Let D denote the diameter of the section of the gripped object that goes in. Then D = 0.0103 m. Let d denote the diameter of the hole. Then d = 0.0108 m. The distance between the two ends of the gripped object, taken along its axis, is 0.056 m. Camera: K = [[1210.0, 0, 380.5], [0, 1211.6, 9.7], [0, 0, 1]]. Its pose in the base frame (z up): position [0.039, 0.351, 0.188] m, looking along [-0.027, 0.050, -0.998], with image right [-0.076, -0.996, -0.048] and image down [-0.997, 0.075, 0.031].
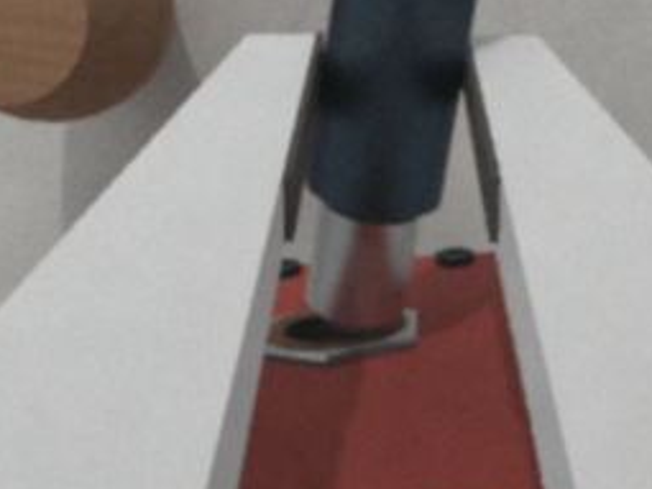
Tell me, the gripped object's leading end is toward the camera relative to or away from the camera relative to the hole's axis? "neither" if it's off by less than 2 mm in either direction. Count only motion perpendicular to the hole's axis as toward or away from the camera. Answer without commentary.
toward
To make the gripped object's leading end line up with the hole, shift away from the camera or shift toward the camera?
away
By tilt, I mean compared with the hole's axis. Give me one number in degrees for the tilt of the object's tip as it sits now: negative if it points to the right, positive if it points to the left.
+12.4°
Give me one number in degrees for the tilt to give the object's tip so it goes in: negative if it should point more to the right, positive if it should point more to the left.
-12.4°
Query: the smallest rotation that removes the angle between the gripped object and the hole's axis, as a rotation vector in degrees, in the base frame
[0, 11, 14]
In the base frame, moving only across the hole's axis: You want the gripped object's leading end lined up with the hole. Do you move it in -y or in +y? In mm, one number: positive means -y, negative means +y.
-2.5
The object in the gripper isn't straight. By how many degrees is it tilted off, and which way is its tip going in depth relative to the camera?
13.0°, tip away from the camera
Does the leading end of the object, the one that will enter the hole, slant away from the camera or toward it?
away
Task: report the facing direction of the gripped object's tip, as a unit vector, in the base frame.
[-0.95, 0.24, -0.20]
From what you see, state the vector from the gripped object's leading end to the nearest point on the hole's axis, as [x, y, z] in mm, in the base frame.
[0.0, 2.5, -4.2]
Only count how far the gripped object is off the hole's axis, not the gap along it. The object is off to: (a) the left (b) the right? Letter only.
b
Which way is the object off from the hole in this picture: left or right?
right
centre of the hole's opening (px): (334, 327)
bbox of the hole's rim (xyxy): [283, 312, 384, 342]
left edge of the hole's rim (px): (283, 331)
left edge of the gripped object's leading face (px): (318, 311)
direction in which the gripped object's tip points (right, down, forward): [-0.15, 0.96, 0.23]
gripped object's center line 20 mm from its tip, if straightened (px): (337, 121)
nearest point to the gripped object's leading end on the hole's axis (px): (332, 305)
